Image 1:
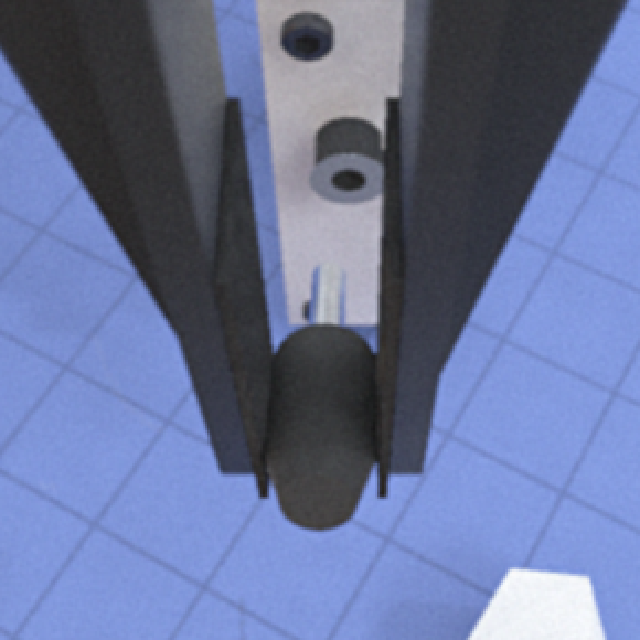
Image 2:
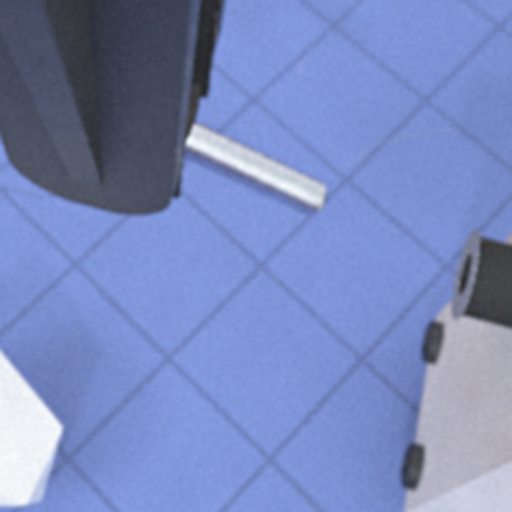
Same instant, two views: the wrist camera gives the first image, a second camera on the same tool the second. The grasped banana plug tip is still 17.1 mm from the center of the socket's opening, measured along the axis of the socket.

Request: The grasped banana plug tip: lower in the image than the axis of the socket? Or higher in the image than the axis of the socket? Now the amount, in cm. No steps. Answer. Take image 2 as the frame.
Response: 0.37 cm higher

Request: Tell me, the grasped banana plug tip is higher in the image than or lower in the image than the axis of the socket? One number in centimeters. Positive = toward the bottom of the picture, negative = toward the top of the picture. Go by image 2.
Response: -0.37

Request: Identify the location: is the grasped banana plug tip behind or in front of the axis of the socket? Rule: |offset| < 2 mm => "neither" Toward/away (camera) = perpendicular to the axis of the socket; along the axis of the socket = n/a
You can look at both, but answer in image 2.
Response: in front

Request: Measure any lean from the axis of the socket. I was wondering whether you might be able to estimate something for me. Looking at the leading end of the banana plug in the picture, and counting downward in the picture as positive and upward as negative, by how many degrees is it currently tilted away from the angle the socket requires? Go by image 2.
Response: +10°

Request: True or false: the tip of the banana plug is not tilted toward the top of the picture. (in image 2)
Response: True

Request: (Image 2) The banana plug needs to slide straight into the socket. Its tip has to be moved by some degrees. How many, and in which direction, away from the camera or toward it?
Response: 23 degrees, toward the camera.

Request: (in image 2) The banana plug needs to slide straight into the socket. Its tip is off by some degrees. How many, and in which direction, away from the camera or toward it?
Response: 23 degrees, away from the camera.
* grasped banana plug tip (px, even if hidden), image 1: [329, 274]
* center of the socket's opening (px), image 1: [348, 180]
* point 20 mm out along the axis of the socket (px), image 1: [348, 314]
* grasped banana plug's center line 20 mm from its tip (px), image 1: [324, 377]
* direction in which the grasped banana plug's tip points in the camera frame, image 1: [0.01, -0.62, 0.79]
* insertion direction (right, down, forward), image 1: [0.00, -0.89, 0.45]
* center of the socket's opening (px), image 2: [465, 274]
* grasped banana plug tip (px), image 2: [319, 200]
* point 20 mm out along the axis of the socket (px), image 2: [283, 226]
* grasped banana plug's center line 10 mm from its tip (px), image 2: [239, 163]
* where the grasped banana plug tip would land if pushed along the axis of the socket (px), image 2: [479, 242]
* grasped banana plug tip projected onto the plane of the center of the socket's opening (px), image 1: [330, 157]
